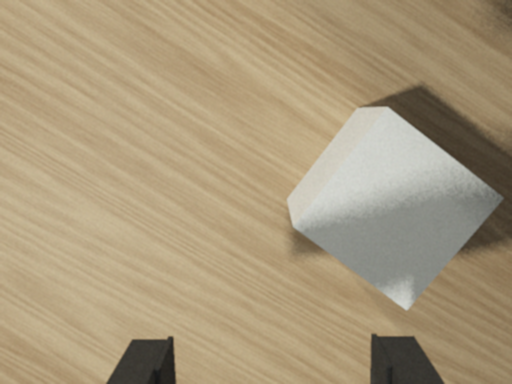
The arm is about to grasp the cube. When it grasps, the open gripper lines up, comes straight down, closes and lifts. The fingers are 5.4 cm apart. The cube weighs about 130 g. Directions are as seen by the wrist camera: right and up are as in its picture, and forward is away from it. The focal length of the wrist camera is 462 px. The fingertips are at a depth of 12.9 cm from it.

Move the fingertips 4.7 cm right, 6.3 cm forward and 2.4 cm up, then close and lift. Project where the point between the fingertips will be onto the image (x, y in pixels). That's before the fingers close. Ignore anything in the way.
[379, 253]

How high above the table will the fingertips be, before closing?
2.9 cm

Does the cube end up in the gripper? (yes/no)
no

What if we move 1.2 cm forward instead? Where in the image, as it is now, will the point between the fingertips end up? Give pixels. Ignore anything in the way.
[271, 354]

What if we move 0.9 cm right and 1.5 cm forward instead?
[300, 352]

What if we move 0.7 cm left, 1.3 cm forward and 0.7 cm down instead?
[248, 376]

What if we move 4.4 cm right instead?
[431, 369]
